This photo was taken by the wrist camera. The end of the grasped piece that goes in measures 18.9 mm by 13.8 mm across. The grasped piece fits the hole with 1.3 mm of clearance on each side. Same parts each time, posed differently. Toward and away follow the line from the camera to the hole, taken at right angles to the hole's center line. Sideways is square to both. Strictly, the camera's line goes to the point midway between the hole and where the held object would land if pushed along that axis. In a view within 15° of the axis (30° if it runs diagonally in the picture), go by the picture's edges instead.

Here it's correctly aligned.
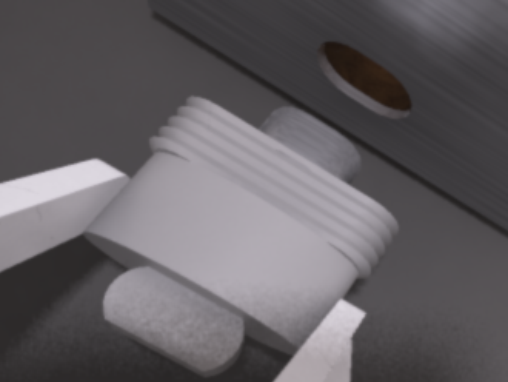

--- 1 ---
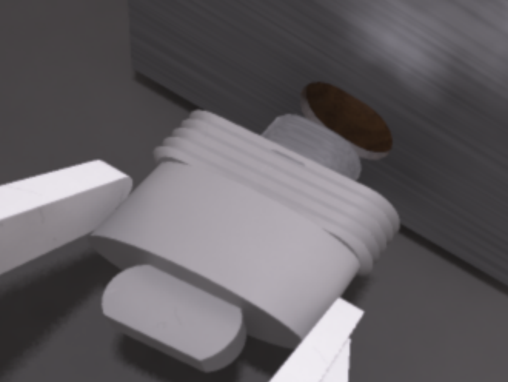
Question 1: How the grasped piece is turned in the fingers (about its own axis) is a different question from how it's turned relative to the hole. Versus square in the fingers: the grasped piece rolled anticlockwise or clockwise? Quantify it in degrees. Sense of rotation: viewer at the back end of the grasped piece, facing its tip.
12° anticlockwise

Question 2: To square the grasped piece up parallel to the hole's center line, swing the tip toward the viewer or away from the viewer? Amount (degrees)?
5° away

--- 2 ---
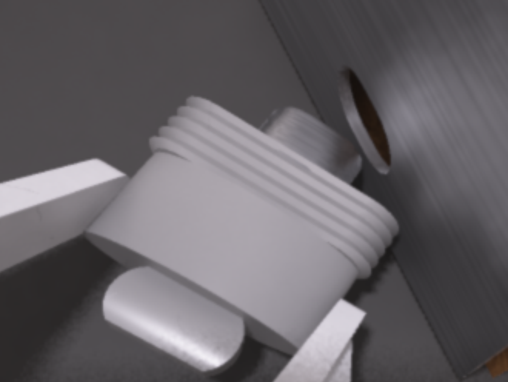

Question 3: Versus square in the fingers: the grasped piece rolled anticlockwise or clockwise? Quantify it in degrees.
0°

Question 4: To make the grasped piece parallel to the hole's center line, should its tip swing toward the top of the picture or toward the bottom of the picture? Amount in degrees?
30° down

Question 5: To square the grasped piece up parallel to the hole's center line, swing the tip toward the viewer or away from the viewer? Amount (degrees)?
15° toward

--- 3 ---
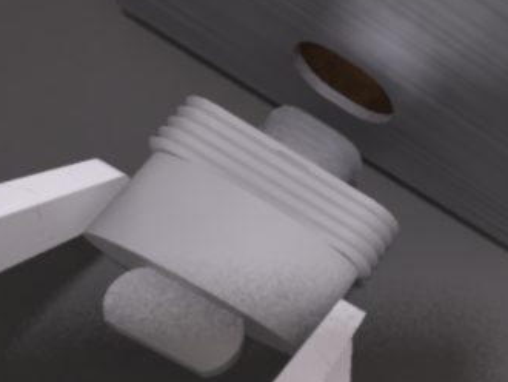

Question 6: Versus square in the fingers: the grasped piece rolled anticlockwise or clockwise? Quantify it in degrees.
0°

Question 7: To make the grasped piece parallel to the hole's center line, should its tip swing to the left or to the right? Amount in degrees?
0°

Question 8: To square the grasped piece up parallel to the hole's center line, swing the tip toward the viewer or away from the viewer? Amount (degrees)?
0°

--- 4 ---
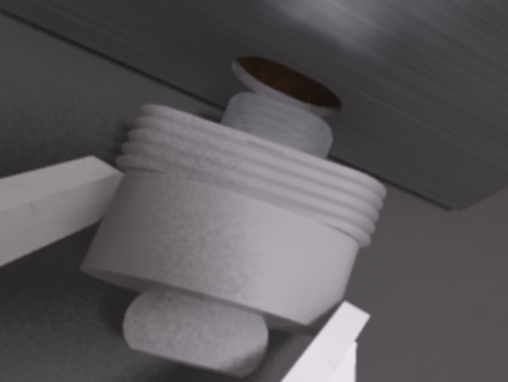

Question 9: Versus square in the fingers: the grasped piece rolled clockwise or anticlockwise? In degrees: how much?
1° clockwise

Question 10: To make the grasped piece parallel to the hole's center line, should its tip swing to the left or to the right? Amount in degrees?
0°

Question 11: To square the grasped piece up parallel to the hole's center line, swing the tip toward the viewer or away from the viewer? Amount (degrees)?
0°

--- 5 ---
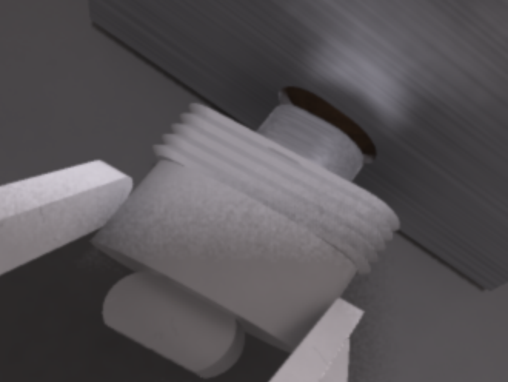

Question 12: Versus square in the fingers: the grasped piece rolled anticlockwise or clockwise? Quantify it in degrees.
12° anticlockwise

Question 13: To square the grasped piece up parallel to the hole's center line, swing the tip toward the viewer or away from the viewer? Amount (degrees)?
5° away

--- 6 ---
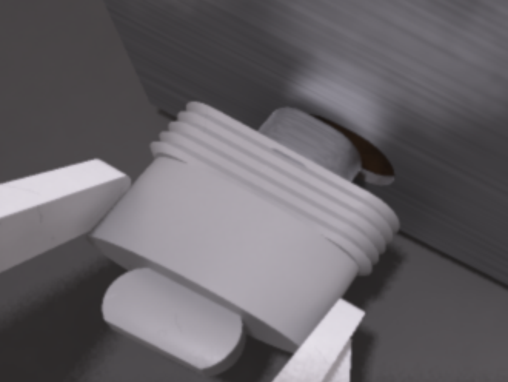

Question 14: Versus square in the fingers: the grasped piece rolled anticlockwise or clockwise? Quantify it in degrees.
7° anticlockwise

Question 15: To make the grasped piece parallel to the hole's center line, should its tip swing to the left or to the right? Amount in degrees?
0°

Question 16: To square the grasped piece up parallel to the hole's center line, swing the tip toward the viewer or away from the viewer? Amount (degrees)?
0°

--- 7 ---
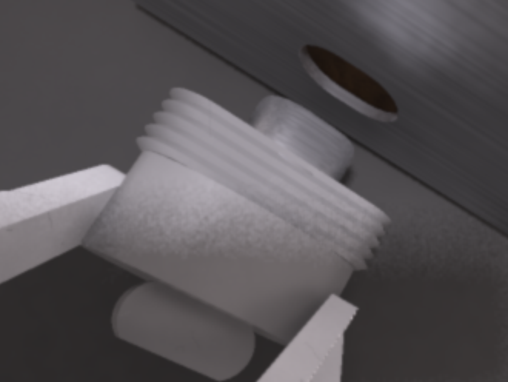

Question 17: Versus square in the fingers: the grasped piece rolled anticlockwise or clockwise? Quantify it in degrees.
21° clockwise

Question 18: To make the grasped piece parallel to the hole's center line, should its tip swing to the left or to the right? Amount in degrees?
5° right

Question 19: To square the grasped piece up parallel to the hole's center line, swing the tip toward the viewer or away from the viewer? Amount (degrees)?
2° away
